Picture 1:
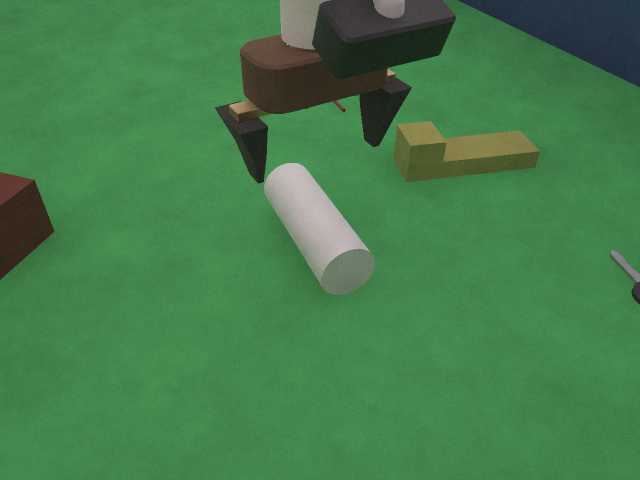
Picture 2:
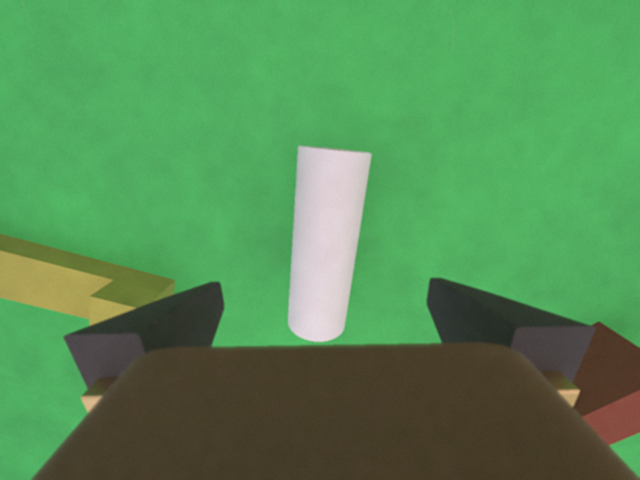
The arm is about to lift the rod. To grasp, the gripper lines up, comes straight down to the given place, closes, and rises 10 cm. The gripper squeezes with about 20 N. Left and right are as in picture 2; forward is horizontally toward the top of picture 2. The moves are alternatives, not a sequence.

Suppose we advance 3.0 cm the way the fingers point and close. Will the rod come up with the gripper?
No.

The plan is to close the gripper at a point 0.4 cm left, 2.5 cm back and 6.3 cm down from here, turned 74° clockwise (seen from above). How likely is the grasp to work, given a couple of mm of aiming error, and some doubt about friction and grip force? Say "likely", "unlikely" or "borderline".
unlikely

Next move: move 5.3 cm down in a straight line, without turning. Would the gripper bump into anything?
No

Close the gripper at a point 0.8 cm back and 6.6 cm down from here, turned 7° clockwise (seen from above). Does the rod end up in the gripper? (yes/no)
yes

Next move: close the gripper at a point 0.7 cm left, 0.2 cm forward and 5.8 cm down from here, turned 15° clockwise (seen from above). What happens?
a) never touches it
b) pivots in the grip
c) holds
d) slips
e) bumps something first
c

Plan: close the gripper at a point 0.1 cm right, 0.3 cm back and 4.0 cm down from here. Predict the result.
It slips out of the fingers as they lift.
